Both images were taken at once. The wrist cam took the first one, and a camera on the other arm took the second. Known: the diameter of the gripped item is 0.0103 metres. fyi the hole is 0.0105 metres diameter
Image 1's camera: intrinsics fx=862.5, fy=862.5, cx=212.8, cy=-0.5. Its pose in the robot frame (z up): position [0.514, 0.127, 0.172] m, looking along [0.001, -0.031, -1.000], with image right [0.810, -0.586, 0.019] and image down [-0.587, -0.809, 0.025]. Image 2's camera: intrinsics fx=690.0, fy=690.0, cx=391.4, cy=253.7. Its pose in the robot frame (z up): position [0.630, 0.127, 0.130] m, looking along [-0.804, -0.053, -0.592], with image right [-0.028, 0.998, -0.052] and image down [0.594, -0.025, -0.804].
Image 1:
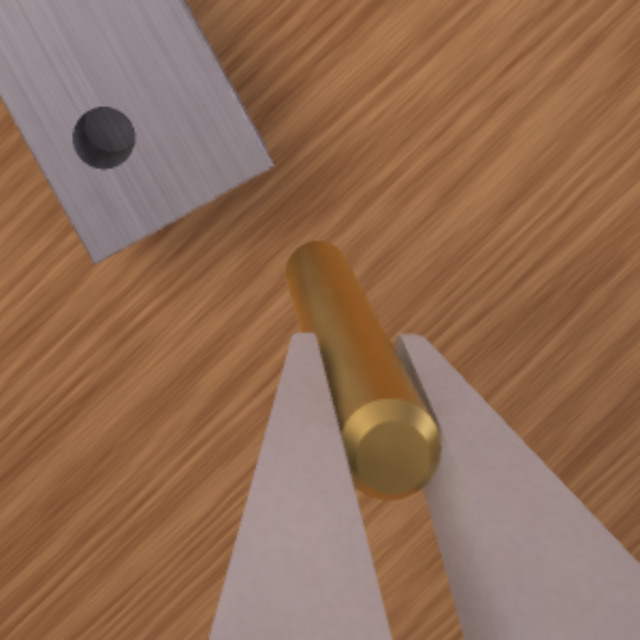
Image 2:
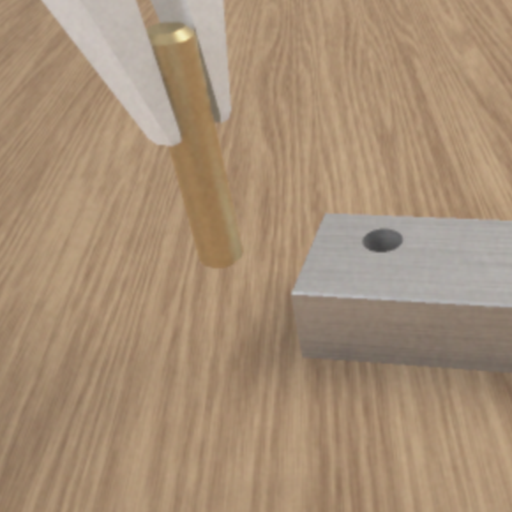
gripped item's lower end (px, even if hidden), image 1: (316, 269)
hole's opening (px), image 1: (103, 138)
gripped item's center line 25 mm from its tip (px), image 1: (342, 334)
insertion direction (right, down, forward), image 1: [-0.02, -0.02, 1.00]
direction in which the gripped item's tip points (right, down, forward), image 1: [-0.02, -0.02, 1.00]
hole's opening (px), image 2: (382, 240)
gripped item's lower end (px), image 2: (222, 259)
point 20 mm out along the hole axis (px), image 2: (377, 172)
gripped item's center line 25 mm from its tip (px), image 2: (199, 165)
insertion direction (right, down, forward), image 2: [0.05, 0.80, 0.59]
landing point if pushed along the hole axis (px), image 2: (228, 283)
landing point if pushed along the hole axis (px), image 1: (310, 255)
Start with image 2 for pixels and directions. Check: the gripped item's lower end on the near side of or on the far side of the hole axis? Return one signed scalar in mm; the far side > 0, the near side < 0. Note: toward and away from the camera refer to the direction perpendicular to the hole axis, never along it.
-8
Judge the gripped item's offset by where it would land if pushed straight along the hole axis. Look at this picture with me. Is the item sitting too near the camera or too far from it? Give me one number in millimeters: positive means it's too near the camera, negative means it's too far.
+8 mm
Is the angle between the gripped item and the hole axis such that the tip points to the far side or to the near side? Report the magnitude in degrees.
0°
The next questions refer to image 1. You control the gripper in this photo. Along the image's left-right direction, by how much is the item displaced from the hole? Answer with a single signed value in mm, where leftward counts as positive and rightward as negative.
-35 mm
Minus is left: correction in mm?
-35 mm
